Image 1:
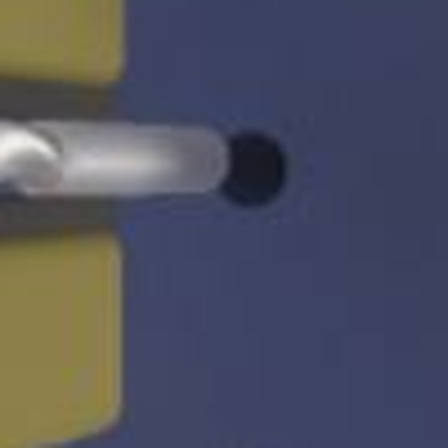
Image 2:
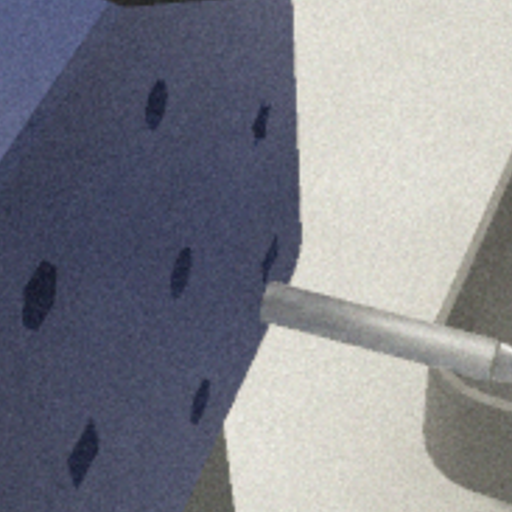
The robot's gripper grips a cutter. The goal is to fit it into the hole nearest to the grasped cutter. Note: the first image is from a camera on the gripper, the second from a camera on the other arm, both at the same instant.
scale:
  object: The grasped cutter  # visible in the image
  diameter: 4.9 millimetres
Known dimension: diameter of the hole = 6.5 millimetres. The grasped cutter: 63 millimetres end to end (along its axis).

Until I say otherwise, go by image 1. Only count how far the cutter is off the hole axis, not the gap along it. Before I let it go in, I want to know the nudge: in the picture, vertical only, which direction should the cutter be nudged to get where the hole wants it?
Down
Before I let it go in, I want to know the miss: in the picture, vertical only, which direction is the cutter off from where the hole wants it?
Up
